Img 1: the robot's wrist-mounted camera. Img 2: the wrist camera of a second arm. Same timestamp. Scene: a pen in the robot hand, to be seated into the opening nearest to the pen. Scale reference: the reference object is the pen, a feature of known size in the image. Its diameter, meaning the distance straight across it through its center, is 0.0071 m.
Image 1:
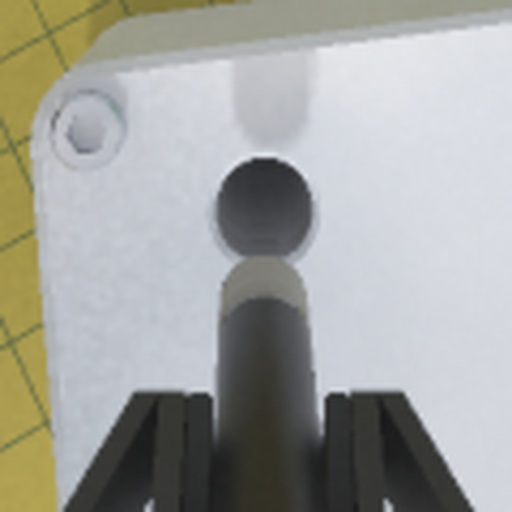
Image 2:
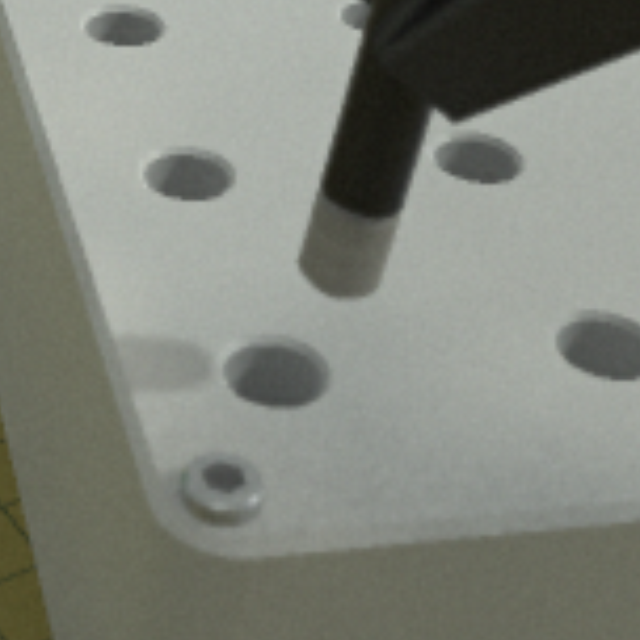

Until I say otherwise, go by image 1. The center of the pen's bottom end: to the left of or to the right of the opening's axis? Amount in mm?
0 mm
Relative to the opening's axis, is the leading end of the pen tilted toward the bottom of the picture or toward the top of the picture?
Up
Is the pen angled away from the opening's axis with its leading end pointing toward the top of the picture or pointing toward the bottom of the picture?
Up
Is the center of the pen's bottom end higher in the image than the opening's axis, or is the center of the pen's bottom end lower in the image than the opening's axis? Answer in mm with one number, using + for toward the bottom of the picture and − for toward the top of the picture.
+4
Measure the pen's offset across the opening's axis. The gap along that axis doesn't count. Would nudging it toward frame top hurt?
No
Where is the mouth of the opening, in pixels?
[264, 211]
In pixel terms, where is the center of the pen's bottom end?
[263, 295]
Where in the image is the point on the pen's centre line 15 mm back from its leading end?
[265, 386]
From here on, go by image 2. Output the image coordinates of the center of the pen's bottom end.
[336, 281]
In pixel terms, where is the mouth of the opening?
[273, 369]
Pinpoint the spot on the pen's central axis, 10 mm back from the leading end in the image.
[365, 181]
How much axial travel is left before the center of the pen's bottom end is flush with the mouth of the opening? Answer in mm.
9 mm
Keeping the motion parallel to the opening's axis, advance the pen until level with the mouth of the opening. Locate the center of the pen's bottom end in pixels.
[324, 370]
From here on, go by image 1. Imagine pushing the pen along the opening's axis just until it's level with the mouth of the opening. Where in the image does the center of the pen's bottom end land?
[263, 266]
